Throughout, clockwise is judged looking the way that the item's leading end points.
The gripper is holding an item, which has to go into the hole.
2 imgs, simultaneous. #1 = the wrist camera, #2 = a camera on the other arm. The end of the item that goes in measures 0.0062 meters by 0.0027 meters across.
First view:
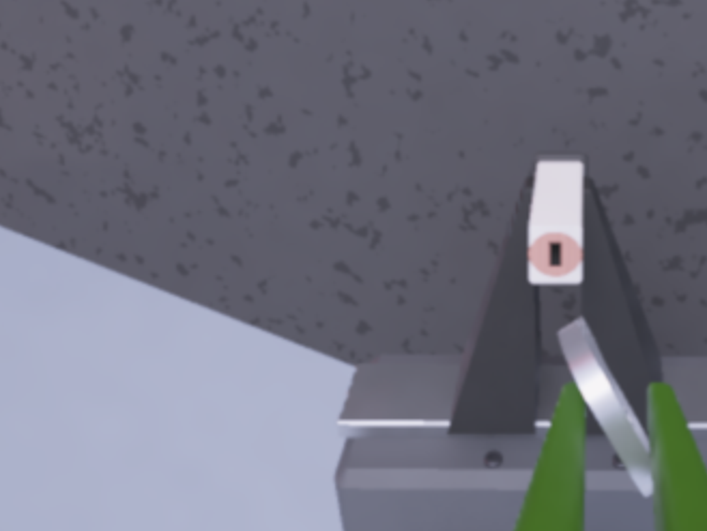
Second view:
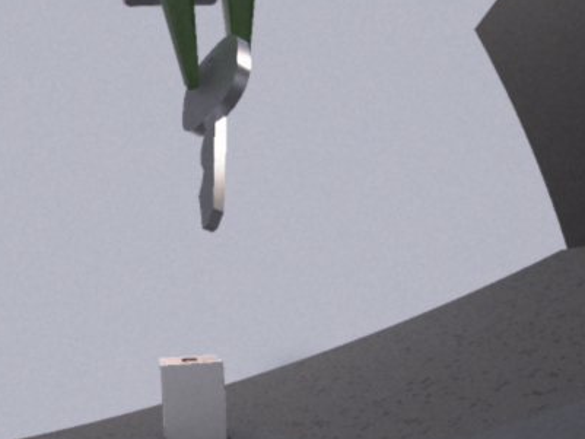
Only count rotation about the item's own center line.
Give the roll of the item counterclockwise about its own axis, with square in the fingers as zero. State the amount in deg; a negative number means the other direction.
30
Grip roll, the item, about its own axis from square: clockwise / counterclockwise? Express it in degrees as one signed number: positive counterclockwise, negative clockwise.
30
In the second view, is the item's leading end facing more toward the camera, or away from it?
Toward
